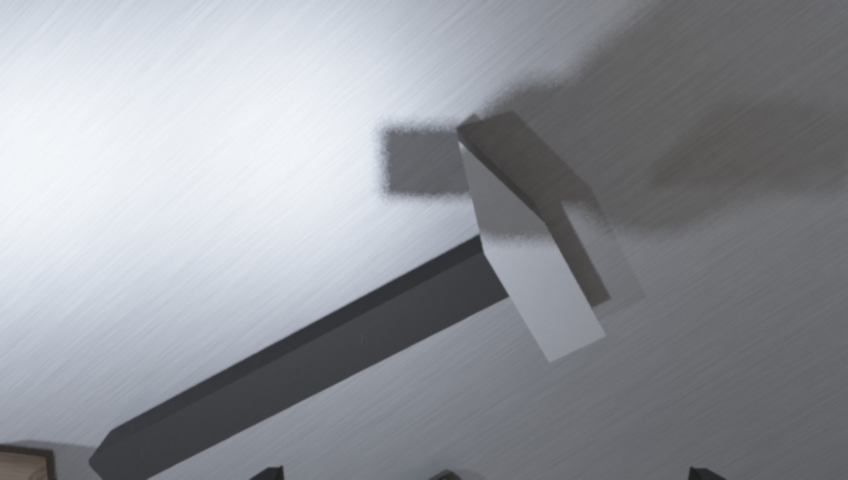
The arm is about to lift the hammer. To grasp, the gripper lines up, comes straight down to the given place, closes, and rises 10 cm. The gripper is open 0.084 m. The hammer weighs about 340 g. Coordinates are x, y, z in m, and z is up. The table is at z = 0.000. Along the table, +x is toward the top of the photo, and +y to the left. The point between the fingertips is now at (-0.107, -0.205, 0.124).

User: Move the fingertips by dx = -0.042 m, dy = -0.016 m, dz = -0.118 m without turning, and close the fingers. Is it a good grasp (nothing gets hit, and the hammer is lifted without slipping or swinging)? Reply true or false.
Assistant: false

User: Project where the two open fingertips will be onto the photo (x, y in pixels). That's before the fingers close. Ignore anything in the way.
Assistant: (397, 351) and (604, 351)

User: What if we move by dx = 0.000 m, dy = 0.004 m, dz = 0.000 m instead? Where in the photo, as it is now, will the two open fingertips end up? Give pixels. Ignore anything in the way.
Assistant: (266, 474) and (669, 475)
